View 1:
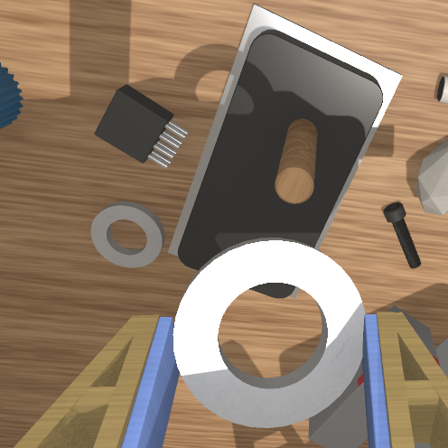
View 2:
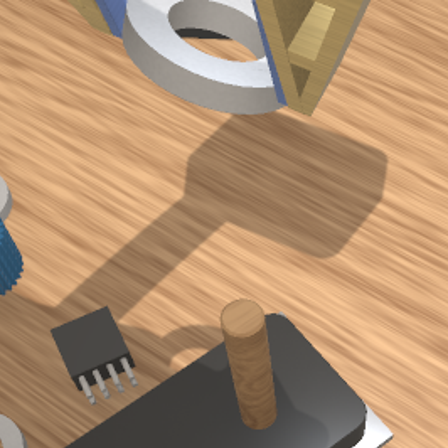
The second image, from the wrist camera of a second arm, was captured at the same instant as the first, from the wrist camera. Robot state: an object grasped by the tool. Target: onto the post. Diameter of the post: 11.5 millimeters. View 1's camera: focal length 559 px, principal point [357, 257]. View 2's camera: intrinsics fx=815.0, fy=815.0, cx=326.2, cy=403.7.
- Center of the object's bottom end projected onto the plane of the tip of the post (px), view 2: [251, 305]
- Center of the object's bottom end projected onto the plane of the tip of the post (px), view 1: [295, 174]
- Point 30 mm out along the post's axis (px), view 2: [229, 245]
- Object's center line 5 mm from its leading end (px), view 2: [220, 31]
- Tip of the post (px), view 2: [242, 316]
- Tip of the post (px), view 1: [294, 186]
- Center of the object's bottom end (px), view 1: [270, 327]
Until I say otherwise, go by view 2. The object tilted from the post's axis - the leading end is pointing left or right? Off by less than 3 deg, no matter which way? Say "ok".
Left
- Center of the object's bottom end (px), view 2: [213, 58]
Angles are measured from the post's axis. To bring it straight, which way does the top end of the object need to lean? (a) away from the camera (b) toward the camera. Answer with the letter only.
b
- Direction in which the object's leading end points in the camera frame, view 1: [-0.24, -0.13, 0.96]
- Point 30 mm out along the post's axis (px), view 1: [287, 229]
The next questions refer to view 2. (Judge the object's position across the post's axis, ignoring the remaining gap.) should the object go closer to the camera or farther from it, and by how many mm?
closer to the camera, 3 mm
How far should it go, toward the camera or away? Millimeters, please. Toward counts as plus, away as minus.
+3 mm
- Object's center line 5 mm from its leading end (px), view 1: [273, 335]
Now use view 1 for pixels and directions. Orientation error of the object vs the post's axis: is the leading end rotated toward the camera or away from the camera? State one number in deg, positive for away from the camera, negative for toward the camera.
22
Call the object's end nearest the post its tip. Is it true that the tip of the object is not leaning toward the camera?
Yes
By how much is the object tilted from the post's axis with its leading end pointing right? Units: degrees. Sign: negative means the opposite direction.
-8
